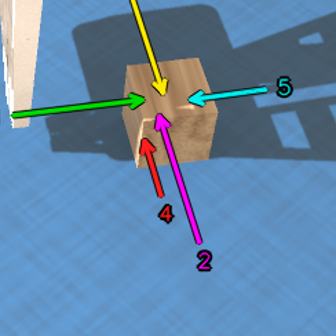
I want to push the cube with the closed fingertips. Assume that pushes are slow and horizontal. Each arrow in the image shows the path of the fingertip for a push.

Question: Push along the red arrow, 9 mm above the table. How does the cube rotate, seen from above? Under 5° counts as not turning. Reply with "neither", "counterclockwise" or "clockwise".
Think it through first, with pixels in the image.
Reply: The push goes from (160, 195) to (144, 141).
In the image, it goes mostly up.
The center of mass is at (167, 113).
The push's line passes left of the center of mass.
Pushing up, left of the center of mass, turns it clockwise.
Answer: clockwise
